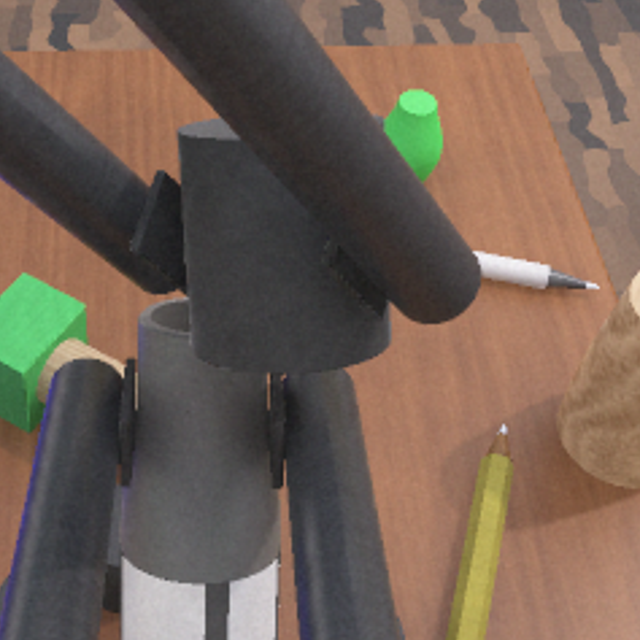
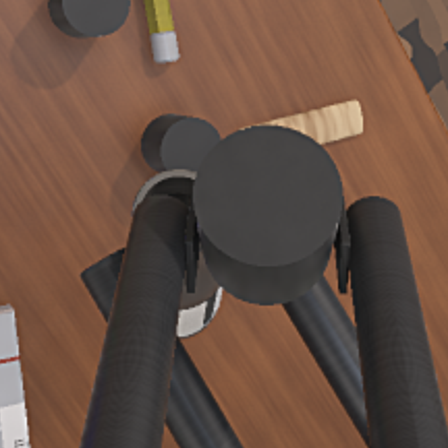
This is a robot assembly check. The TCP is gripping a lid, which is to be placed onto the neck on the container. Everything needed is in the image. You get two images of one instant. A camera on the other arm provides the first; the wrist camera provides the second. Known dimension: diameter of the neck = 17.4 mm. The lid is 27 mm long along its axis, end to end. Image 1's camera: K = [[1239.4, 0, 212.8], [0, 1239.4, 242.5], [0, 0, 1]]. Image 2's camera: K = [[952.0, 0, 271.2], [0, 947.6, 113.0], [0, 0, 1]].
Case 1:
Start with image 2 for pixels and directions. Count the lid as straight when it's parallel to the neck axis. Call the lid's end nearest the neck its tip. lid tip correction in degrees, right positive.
-5

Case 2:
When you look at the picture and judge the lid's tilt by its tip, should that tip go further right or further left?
The tip should go further left.

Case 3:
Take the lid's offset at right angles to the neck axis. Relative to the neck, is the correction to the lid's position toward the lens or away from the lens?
Away from the lens

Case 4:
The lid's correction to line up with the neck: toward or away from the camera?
Away
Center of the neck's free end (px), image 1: (204, 315)
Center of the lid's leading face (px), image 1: (290, 343)
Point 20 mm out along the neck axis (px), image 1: (206, 167)
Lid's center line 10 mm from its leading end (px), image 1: (287, 263)
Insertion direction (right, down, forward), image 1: [-0.02, 0.97, 0.25]
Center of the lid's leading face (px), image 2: (266, 241)
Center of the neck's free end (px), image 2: (178, 211)
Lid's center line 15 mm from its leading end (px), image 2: (267, 216)
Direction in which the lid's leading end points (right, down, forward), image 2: [-0.01, 0.41, 0.91]
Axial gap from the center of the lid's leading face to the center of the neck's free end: 0.12 cm
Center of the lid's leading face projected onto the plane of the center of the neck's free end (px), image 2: (266, 243)
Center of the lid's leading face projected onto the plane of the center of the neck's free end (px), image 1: (290, 352)

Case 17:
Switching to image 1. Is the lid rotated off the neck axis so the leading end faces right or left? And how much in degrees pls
Right, 4°

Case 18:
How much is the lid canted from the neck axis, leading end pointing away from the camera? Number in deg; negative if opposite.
-2
